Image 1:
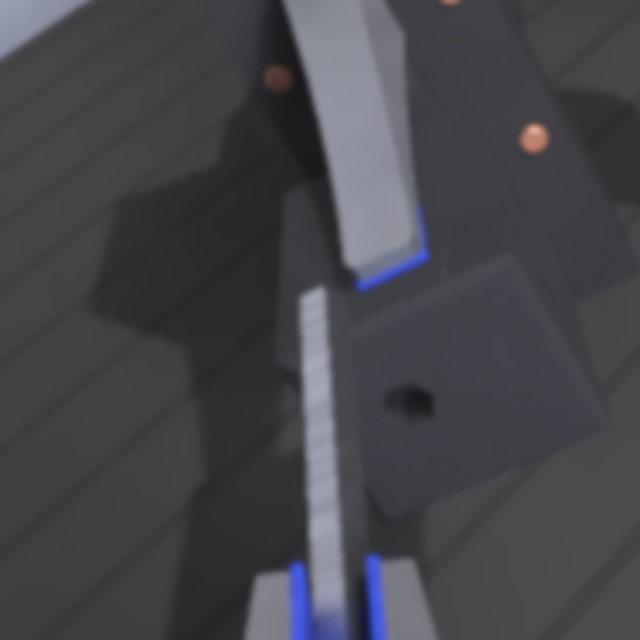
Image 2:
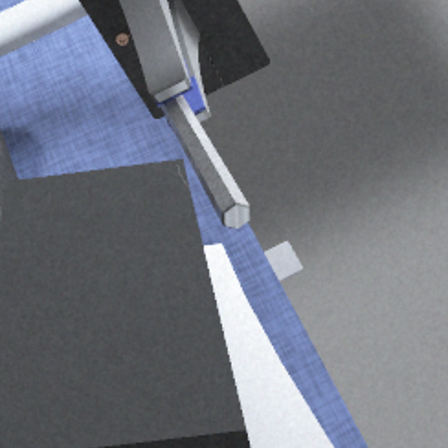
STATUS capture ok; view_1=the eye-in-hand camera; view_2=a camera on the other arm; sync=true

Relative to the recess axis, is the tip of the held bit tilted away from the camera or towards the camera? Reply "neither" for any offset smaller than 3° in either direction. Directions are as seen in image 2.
neither

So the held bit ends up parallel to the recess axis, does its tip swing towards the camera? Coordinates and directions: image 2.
No

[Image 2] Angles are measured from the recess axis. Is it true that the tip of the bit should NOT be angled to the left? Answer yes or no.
no

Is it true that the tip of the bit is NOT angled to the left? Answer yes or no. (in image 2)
yes

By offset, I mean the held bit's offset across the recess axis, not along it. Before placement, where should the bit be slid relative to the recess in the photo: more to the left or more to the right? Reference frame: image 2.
It should be slid more to the left.

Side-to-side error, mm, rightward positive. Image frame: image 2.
22.0 mm
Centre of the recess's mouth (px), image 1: [408, 406]
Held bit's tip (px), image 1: [323, 304]
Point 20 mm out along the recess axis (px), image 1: [420, 522]
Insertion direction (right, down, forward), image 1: [0.04, -0.33, 0.94]
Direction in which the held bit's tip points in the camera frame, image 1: [-0.01, -0.47, 0.88]
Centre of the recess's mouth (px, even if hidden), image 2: [117, 265]
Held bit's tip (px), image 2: [236, 217]
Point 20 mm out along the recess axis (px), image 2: [112, 188]
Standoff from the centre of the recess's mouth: 7.6 mm
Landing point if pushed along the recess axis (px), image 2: [246, 248]
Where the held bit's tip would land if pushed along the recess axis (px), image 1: [323, 269]

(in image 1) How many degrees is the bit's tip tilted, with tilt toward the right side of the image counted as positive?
-2°

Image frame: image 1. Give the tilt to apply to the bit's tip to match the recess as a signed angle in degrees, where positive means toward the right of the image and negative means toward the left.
+2°
